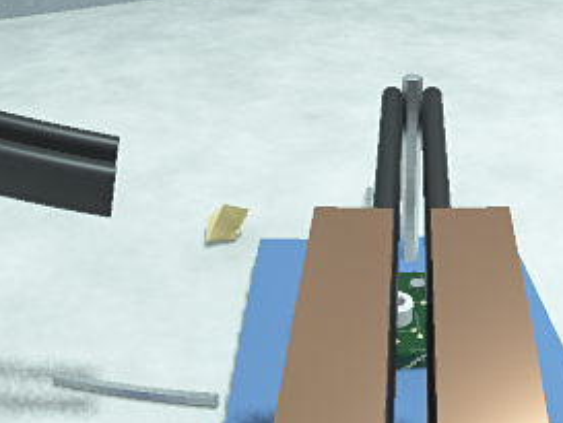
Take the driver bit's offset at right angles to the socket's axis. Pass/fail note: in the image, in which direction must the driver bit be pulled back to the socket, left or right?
Left
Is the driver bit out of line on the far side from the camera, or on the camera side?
On the camera side, 3.7 mm.
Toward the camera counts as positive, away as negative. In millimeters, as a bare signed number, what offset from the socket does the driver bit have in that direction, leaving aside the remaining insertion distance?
3.7
